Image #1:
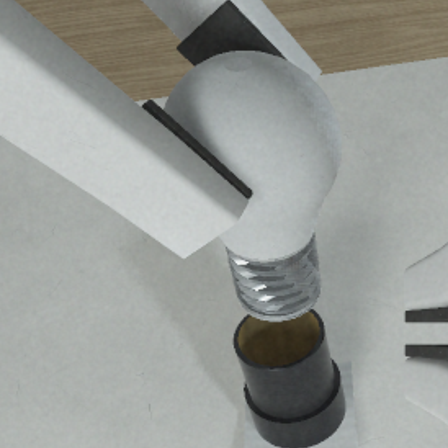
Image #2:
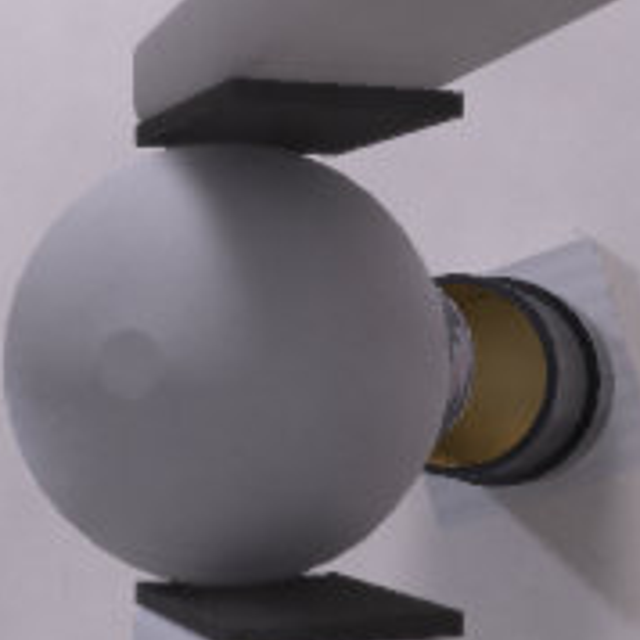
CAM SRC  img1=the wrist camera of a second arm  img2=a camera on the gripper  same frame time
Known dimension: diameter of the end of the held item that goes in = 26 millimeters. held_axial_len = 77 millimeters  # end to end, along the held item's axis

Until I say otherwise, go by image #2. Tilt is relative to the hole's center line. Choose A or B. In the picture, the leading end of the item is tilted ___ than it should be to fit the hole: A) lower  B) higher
B
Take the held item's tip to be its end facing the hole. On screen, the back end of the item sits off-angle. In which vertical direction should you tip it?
Up
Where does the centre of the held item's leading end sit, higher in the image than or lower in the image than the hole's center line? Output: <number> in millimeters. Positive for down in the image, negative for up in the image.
-0.8
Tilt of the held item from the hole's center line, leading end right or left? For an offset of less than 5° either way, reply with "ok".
ok
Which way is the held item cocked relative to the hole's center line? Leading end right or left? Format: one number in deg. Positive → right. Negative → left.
2
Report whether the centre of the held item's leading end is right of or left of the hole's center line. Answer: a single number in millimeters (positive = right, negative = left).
-4.6
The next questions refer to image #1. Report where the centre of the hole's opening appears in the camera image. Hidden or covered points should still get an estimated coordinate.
[278, 334]
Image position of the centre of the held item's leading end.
[280, 293]
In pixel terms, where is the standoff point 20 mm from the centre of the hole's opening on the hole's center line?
[267, 292]
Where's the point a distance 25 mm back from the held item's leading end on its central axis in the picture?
[268, 231]
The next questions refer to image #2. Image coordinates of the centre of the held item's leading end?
[385, 364]
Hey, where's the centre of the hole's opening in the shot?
[455, 375]
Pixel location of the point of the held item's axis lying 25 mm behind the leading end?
[322, 364]
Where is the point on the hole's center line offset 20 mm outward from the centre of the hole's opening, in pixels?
[421, 369]
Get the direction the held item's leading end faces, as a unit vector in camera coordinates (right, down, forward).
[0.37, 0.00, 0.93]
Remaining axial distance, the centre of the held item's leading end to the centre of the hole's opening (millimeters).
21.4 mm
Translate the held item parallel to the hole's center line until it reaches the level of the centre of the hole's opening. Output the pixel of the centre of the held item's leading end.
[424, 370]
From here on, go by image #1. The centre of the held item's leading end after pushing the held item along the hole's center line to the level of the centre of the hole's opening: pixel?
[291, 337]
